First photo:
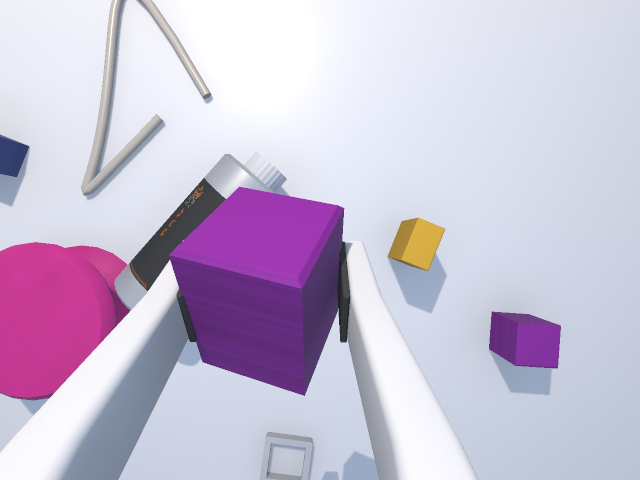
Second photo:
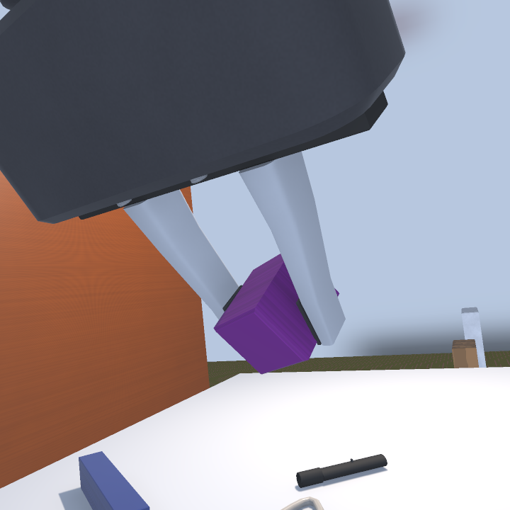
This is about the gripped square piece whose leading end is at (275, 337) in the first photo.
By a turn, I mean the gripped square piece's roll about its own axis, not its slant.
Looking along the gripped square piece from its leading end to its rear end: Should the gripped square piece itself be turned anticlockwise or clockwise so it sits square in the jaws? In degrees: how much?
Clockwise, 19°
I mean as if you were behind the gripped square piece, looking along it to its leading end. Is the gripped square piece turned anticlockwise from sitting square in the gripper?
No
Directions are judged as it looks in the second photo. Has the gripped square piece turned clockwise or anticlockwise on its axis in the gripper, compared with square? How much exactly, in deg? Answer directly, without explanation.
Anticlockwise, 19°
